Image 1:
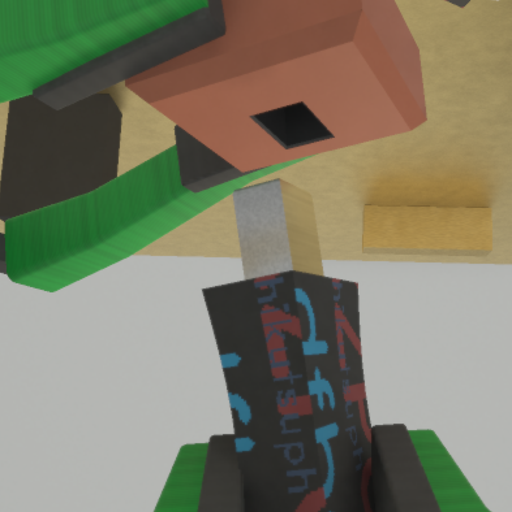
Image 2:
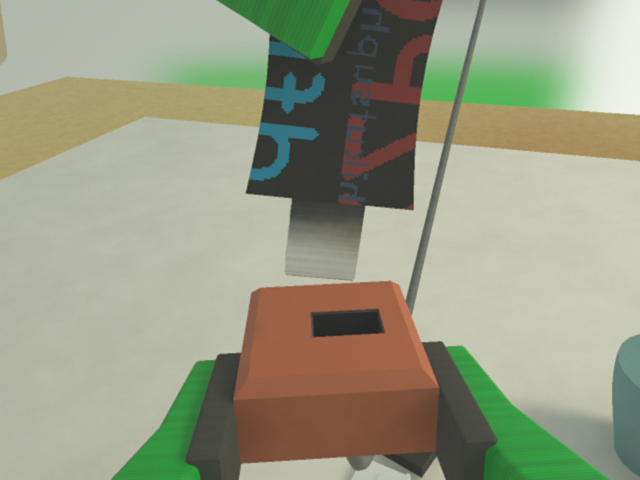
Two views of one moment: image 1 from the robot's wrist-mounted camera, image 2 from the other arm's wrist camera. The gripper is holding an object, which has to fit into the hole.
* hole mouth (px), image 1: (293, 127)
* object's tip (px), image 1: (273, 191)
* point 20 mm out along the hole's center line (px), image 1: (300, 240)
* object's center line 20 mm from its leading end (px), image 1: (291, 316)
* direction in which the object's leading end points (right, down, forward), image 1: [-0.15, -0.98, 0.10]
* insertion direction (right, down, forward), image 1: [-0.06, -0.97, 0.23]
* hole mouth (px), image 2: (346, 322)
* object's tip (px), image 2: (318, 269)
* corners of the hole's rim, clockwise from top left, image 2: (312, 313), (376, 309), (383, 332), (313, 336)
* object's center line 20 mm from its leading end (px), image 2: (331, 163)
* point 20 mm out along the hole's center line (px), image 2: (344, 228)
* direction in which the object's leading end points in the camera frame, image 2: [-0.12, 0.93, 0.36]
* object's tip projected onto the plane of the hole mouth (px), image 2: (321, 329)
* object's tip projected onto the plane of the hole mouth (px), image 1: (269, 117)
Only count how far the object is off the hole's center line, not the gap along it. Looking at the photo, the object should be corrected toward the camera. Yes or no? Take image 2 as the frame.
No
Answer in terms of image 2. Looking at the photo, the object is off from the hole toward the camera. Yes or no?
Yes
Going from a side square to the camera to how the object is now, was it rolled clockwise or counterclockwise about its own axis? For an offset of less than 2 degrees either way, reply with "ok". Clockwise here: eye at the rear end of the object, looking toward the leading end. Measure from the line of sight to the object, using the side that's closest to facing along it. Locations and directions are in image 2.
counterclockwise
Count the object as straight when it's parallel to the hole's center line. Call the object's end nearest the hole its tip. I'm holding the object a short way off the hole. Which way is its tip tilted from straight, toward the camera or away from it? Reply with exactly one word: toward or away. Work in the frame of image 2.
toward
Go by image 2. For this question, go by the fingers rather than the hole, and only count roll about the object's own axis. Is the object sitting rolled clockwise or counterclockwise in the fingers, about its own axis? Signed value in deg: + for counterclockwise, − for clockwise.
25
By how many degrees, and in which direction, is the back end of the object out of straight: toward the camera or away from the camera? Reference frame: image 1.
7°, away from the camera
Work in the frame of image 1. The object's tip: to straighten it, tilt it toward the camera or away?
Away, by 7°.
